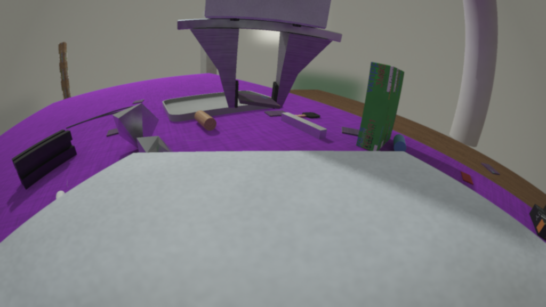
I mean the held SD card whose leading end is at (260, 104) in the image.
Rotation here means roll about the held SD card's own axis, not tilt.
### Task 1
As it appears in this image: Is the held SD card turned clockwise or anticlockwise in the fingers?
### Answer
Clockwise
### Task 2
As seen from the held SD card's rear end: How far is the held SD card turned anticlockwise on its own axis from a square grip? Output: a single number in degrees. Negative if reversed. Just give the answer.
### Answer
7
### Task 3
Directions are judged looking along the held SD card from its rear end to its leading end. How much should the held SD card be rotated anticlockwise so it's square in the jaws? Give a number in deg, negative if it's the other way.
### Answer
-7
